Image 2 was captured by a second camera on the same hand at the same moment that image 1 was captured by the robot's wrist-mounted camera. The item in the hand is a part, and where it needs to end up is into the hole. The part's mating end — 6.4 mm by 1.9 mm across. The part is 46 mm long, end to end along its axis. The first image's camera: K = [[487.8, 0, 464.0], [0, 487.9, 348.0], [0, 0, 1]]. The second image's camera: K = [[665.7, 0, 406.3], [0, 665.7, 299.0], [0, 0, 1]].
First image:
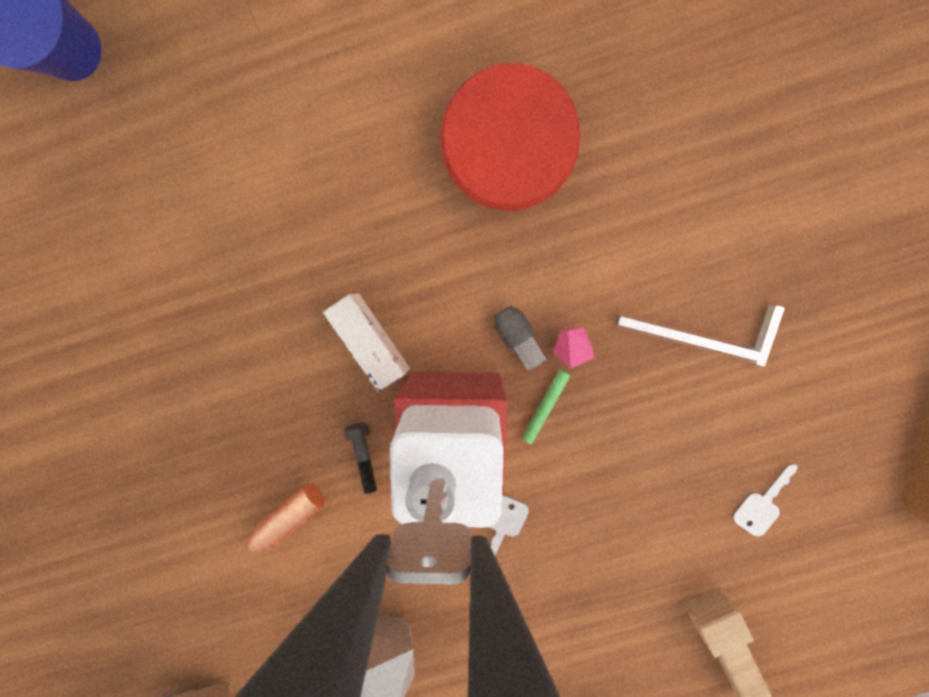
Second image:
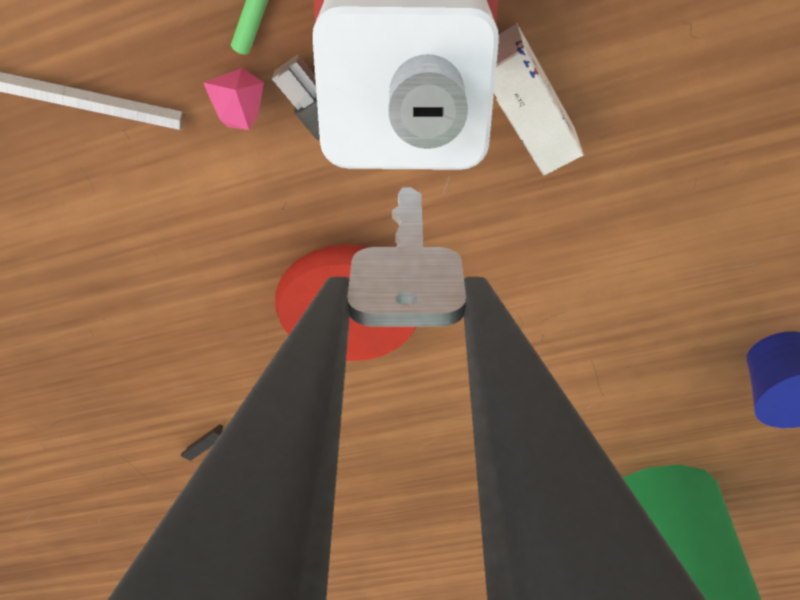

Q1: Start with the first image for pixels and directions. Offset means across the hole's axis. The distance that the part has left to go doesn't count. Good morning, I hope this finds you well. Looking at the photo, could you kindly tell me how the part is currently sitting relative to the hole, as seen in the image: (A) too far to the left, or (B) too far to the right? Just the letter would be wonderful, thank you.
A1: B
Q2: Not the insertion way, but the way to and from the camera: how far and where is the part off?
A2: 14.9 mm too close to the camera
